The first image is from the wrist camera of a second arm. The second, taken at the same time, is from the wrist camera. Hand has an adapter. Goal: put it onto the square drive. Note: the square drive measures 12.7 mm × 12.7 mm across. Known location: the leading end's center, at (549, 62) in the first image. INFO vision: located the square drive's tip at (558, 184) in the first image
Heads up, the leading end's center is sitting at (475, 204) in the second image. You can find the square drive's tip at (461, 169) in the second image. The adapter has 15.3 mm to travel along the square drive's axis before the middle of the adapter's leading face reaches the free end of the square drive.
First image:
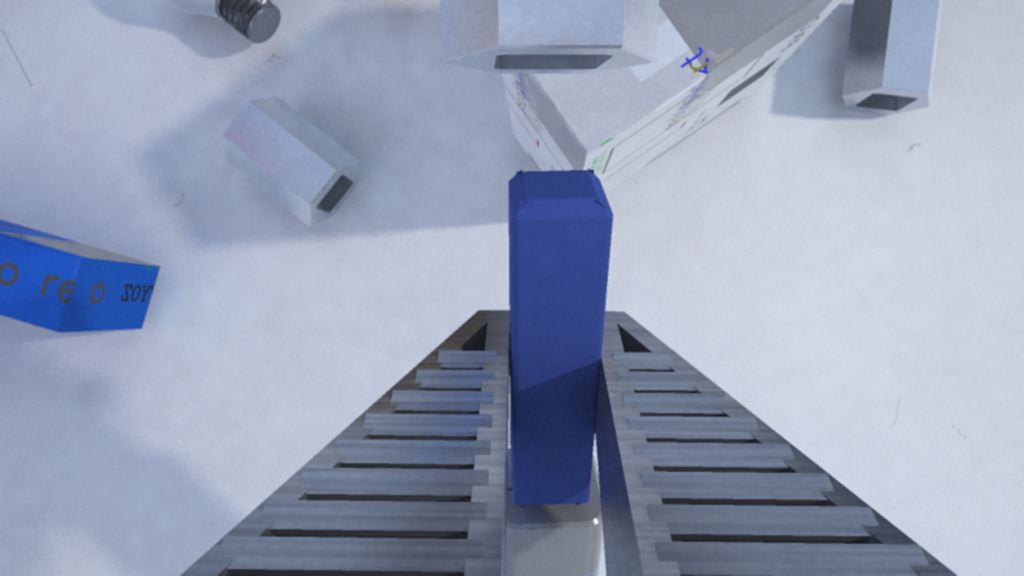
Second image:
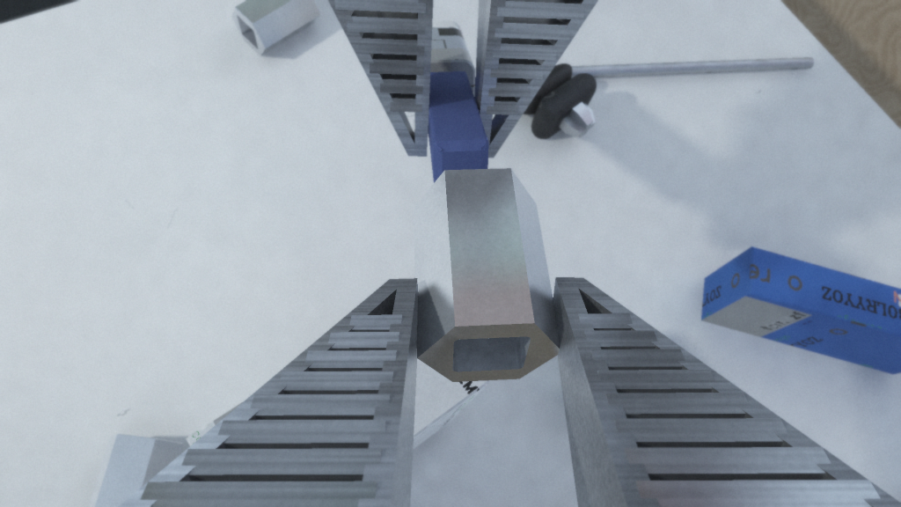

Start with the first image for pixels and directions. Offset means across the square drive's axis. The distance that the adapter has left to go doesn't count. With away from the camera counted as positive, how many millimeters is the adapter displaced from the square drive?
1 mm
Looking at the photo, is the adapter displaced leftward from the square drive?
Yes
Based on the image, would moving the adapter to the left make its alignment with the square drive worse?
Yes
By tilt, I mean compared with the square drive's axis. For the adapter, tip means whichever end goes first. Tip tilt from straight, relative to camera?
22° toward the camera.
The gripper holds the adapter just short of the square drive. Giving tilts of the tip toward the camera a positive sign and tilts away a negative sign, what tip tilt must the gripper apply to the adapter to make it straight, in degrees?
-22°
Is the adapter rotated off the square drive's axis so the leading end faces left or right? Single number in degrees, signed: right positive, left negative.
1
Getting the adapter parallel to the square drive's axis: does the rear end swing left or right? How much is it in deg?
1° right
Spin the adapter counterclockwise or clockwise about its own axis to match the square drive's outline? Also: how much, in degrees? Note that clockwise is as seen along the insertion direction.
0°
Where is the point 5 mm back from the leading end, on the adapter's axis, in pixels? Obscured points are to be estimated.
(550, 18)
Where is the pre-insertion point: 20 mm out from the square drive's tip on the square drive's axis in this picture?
(564, 22)
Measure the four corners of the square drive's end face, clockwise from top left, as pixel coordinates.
(516, 169), (592, 167), (605, 200), (521, 202)
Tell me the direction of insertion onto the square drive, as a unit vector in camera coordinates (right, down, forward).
[0.00, 0.84, 0.54]
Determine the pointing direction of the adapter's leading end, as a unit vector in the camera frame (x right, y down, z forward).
[0.01, 0.98, 0.19]
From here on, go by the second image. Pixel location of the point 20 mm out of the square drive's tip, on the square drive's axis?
(470, 211)
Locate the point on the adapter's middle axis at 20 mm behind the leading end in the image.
(483, 285)
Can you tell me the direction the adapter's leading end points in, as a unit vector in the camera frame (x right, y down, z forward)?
[-0.05, -0.82, 0.57]
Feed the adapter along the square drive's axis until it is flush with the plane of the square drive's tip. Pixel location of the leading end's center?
(467, 173)
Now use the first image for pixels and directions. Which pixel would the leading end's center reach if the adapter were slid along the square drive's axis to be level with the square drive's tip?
(546, 181)
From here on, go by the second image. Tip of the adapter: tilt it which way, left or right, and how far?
5° to the left
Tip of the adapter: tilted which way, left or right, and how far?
5° to the right
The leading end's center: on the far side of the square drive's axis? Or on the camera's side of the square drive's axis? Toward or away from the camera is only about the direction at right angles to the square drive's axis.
far side
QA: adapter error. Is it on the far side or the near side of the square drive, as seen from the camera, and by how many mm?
Far side, 1 mm
